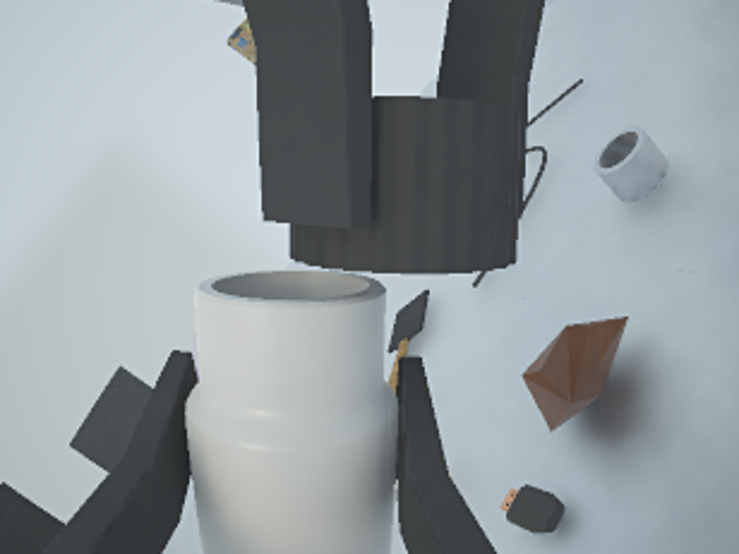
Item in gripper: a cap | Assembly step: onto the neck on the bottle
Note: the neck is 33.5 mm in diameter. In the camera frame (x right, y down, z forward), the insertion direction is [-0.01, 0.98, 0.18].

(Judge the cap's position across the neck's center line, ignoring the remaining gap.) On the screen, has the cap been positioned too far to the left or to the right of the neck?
It has been positioned too far to the right.
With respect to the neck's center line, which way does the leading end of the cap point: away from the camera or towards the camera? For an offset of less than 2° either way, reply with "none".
none
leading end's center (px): (402, 255)
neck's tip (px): (290, 283)
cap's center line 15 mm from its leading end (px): (404, 168)
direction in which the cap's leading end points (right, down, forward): [-0.01, 0.98, 0.19]
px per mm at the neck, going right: 5.7
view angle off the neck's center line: 80°
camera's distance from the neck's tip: 9.5 cm
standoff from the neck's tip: 5.2 mm
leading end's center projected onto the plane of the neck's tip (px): (401, 284)
